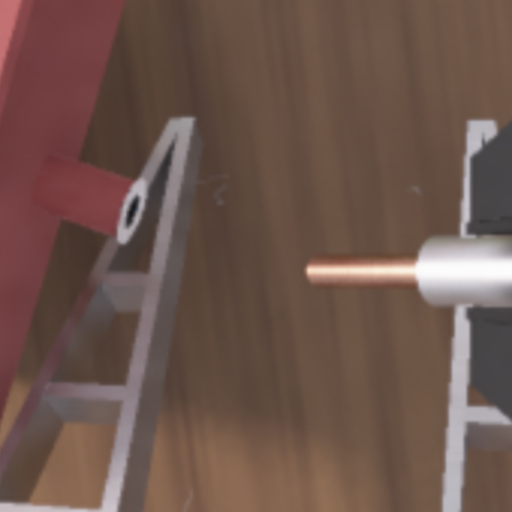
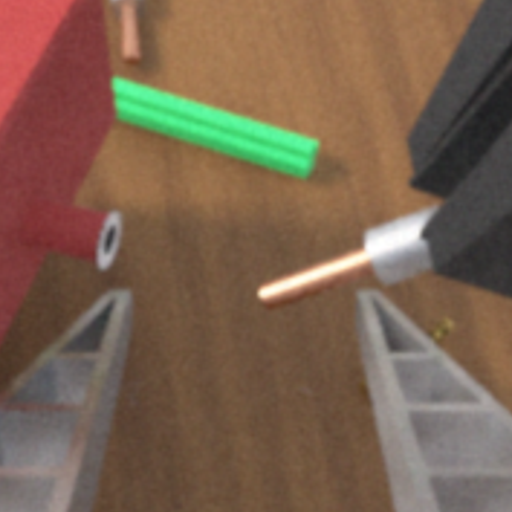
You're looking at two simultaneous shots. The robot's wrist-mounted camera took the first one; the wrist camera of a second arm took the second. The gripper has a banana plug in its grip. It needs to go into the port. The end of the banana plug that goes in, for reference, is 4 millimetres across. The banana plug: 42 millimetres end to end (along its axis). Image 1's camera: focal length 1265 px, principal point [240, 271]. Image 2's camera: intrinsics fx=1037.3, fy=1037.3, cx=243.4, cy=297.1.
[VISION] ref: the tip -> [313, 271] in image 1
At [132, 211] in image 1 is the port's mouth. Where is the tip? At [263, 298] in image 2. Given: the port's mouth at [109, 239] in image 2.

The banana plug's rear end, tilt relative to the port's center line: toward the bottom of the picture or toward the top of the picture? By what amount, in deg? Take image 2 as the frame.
Up, 32 degrees

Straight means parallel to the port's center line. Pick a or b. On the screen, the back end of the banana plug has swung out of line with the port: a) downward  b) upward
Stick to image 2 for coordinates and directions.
b

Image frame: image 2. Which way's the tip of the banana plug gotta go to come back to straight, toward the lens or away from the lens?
Toward

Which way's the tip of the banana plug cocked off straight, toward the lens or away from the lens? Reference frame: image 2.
Away

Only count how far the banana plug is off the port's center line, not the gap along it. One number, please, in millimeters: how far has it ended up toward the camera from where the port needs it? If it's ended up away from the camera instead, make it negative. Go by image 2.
-3.8 mm
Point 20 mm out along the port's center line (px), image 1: [280, 262]
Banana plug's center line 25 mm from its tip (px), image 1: [488, 271]
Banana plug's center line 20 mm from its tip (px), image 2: [390, 253]
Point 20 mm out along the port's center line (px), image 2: [240, 272]
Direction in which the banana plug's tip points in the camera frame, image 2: [-0.88, 0.32, 0.35]
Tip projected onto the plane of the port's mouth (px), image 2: [112, 260]
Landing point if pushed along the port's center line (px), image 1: [142, 211]
